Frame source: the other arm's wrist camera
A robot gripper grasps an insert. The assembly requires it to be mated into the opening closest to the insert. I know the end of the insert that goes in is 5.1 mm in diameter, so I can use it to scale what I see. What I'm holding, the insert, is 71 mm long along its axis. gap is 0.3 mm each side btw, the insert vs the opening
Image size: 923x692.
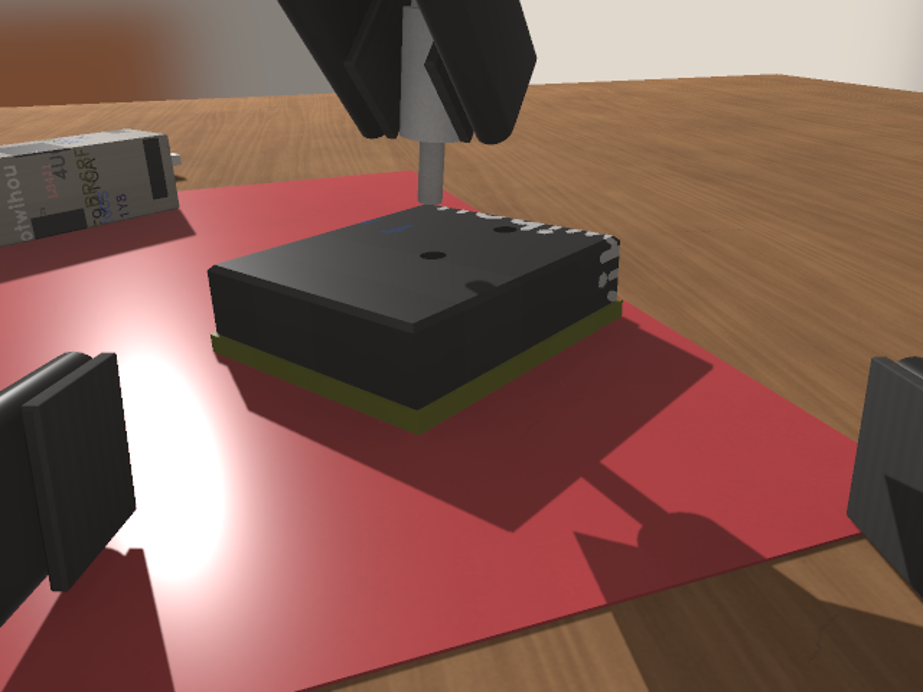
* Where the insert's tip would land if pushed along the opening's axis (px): (432, 257)

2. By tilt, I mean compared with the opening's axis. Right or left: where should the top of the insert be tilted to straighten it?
left

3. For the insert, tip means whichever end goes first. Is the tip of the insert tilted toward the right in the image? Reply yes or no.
no
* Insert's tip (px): (429, 201)

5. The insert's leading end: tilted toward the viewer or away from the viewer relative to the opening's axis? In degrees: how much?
Away, 3°
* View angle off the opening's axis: 73°
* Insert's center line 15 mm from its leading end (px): (433, 126)
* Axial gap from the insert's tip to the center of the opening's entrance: 12 mm
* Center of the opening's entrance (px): (433, 255)
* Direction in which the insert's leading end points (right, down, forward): [-0.06, 0.90, 0.43]
